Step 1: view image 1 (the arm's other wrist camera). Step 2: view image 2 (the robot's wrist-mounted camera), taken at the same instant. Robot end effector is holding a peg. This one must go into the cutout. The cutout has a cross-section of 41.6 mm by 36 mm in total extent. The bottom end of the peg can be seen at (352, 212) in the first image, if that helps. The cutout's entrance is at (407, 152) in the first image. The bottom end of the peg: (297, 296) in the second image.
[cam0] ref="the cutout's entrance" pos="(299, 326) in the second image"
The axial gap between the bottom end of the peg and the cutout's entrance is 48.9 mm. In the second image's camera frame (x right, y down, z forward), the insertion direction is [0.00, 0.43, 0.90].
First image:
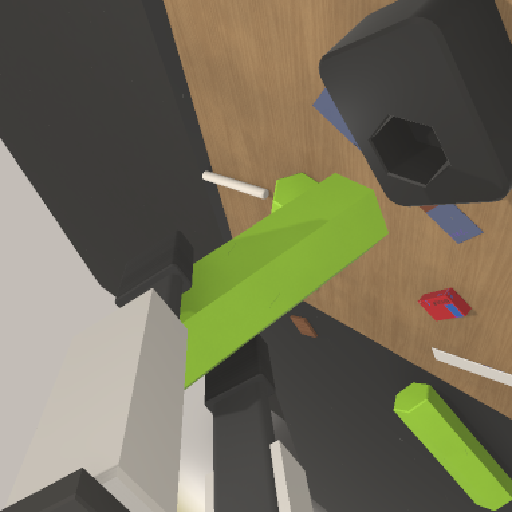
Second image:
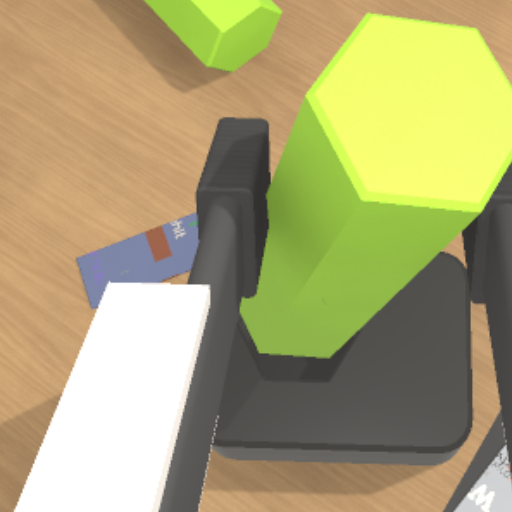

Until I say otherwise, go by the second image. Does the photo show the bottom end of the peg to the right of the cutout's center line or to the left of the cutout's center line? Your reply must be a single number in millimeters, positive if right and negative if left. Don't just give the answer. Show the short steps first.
Tip at (297, 296), cutout at (299, 326)
Gap along the axis ≈ 48.9 mm
Pushed straight in, it lands at (305, 334)
Its miss has a component of 5.8 px right
Scale that way ≈ 2.91 px/mm
Offset = 5.8 / 2.91 = 2.0 mm
Final answer: 2.0
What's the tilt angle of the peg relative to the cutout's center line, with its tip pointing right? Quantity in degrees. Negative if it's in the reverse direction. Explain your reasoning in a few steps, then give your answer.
Tip at (297, 296)
50 mm back along its center line: (329, 248)
If it were straight, that would be at (286, 242)
The difference has a component of 42.5 px right
At about 3.98 px/mm, that's 42.5 / 3.98 = 10.7 mm
Its tail end leans asin(10.7 / 50) = 12° that way, so its tip points left
Final answer: -12
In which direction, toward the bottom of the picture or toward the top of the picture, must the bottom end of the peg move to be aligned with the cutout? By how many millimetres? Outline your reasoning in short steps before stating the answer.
Tip at (297, 296), cutout at (299, 326)
Gap along the axis ≈ 48.9 mm
Pushed straight in, it lands at (305, 334)
Its miss has a component of 8.5 px toward the bottom of the picture
Scale that way ≈ 2.89 px/mm
Offset = 8.5 / 2.89 = 2.9 mm
Final answer: 2.9 mm up
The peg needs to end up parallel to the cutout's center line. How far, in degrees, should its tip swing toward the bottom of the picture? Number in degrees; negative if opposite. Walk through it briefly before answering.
Tip at (297, 296)
50 mm back along its center line: (329, 248)
If it were straight, that would be at (286, 242)
The difference has a component of 4.6 px toward the bottom of the picture
At about 3.81 px/mm, that's 4.6 / 3.81 = 1.2 mm
Its tail end leans asin(1.2 / 50) = 1° that way, so its tip points toward the top of the picture
Final answer: 1
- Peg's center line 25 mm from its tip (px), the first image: (314, 238)
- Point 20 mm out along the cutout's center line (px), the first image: (384, 177)
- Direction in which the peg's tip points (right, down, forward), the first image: [0.77, -0.51, 0.39]
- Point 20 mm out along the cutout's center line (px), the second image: (296, 311)
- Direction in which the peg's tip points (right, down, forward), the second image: [-0.22, 0.40, 0.89]
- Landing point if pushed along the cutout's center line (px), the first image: (410, 148)
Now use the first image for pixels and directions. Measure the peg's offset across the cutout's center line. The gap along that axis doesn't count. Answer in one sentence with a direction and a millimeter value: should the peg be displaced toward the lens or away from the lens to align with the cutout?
It should be displaced 3.5 mm away from the lens.
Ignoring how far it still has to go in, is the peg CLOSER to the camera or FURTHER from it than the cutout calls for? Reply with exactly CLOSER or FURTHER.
CLOSER
